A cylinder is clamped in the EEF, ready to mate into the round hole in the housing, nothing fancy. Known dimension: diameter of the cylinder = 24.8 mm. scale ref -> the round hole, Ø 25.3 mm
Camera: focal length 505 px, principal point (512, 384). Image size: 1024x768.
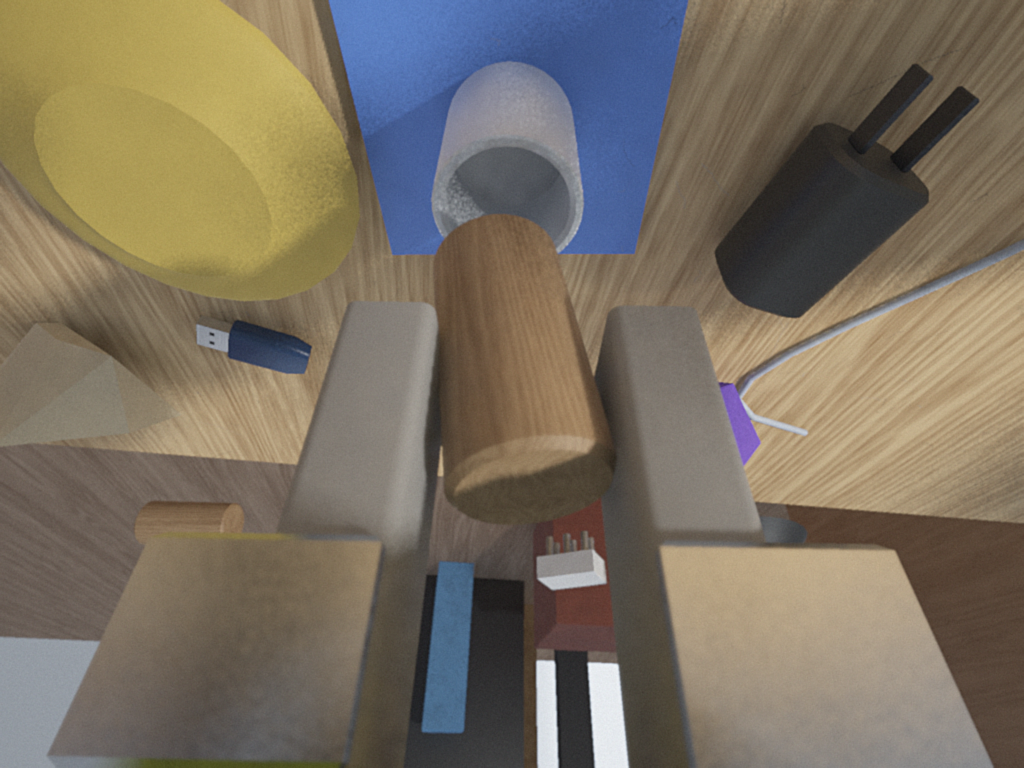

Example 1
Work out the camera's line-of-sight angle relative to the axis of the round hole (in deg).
33 deg
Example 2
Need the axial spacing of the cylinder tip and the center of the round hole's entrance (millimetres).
9 mm
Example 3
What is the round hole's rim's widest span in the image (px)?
127 px
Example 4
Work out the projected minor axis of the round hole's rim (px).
112 px
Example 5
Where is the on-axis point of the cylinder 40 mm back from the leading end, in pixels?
(524, 433)
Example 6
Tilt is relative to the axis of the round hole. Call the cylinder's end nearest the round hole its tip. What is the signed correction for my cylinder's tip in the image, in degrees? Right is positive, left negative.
8°
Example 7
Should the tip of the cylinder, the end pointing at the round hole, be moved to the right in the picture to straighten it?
Yes
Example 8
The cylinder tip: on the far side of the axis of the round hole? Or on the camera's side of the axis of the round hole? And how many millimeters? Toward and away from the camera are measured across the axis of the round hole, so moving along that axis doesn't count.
Far side, 7 mm
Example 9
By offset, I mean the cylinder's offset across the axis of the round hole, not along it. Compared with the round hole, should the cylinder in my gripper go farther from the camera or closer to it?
It should go closer to the camera.
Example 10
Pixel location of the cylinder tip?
(495, 265)
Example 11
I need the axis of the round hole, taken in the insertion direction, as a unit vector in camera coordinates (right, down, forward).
[0.02, -0.79, 0.62]
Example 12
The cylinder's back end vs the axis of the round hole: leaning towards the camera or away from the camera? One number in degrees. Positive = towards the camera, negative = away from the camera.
1
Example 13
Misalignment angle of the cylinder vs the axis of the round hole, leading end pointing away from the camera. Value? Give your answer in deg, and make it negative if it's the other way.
1
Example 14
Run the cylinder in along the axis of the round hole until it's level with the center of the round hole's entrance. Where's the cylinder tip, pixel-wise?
(496, 238)
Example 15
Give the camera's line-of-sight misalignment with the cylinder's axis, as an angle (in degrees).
39 deg
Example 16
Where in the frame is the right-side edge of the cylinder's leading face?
(550, 263)
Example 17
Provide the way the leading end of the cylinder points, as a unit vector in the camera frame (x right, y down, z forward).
[-0.13, -0.78, 0.61]
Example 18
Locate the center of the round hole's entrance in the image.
(507, 211)
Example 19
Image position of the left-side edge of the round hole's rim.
(444, 207)
